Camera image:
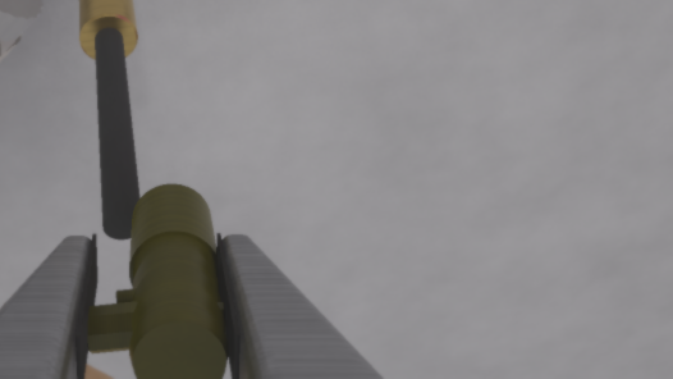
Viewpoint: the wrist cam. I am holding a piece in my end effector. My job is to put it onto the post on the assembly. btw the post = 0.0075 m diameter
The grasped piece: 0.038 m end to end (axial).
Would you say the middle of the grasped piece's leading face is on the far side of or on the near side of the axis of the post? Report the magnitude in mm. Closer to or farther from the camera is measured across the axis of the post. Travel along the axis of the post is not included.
3.0 mm to the near side
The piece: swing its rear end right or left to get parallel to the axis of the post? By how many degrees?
4° right
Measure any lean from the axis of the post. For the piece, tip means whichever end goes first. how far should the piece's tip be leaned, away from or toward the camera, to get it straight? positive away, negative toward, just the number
-20°
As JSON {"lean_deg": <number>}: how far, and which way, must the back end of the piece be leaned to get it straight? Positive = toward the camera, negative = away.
{"lean_deg": -20}
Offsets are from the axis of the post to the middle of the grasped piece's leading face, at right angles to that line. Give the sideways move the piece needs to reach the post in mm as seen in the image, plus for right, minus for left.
-9.0 mm
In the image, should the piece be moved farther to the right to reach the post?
No
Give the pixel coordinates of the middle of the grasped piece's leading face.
(171, 219)
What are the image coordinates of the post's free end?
(122, 226)
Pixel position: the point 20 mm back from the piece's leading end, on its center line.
(175, 281)
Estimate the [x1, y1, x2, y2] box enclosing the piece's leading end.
[132, 182, 211, 254]
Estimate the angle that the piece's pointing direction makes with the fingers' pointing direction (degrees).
0
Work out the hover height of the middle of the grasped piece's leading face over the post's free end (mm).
2.5
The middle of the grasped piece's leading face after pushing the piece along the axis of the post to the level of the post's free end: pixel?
(170, 209)
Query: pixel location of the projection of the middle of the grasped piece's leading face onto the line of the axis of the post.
(123, 236)
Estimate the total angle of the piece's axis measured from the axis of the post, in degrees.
20
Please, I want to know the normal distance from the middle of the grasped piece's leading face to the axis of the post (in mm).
9.5
